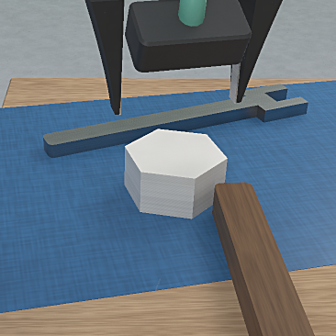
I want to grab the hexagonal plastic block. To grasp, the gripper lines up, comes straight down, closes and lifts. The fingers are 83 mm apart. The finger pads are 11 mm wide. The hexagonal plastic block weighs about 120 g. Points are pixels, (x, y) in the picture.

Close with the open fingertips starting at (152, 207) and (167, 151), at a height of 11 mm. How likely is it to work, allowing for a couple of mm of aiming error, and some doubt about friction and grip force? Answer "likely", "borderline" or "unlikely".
likely
